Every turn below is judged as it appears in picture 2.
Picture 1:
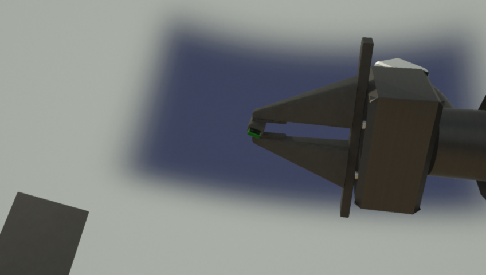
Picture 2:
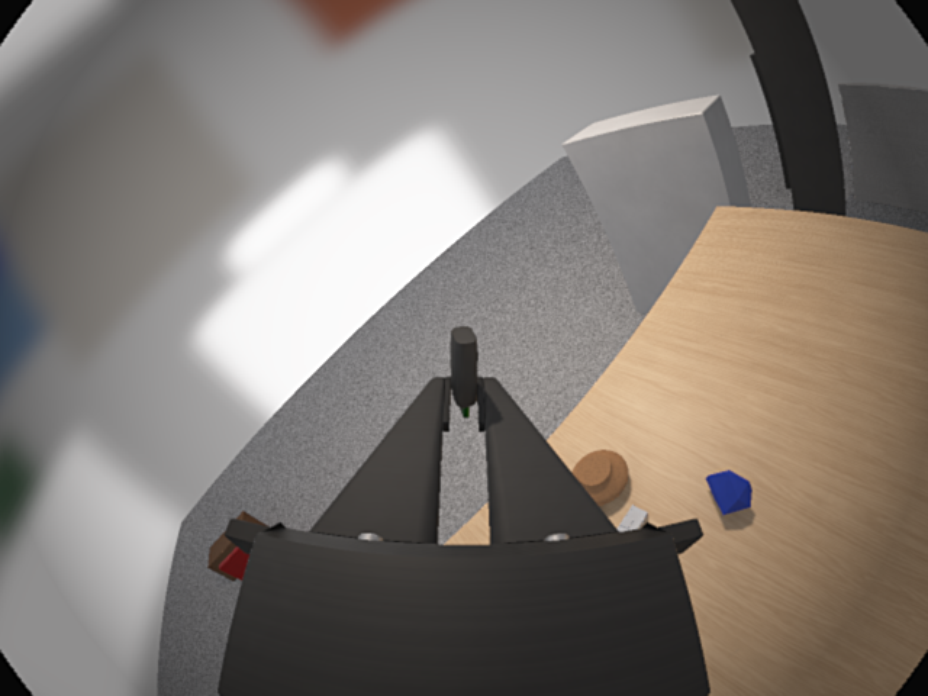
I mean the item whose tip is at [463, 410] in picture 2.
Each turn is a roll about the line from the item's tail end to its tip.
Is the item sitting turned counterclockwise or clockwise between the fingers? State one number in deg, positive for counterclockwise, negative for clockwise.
16
